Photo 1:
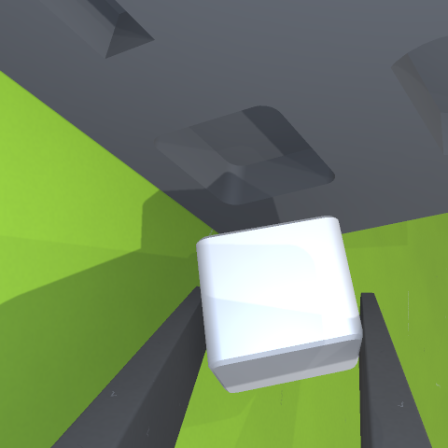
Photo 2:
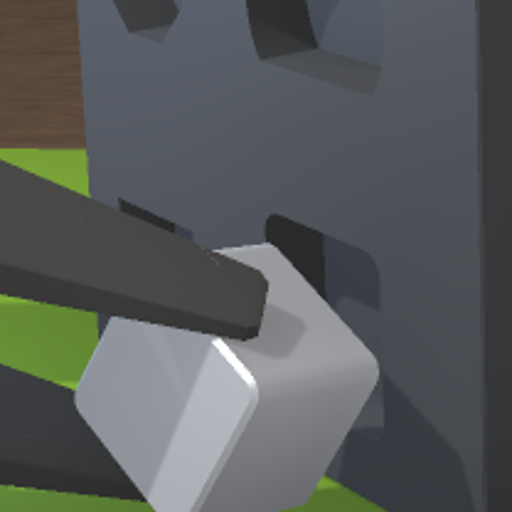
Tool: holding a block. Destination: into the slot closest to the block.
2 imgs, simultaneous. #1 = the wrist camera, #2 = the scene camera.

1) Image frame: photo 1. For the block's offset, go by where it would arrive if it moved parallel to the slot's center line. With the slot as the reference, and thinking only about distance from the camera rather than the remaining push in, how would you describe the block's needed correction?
Closer to the camera
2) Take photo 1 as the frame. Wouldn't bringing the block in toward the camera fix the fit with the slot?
Yes
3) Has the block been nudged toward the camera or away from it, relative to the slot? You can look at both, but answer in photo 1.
Away from it
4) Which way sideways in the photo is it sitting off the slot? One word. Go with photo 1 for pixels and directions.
right
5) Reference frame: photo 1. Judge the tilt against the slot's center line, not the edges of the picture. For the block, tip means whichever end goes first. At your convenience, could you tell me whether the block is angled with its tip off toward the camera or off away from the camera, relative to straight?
Toward
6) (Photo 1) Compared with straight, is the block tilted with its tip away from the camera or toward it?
It's tilted with its tip toward the camera.
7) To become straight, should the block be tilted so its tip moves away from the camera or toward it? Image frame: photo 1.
It should be tilted so its tip moves away from the camera.
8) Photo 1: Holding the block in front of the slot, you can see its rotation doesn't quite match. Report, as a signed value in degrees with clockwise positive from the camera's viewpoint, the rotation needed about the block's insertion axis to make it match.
-27 degrees
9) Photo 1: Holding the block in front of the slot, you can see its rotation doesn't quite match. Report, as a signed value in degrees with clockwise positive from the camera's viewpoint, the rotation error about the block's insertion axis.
+27 degrees
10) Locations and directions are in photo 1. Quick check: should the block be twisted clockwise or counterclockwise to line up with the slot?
counterclockwise
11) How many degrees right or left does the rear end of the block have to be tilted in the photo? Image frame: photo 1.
14° left.
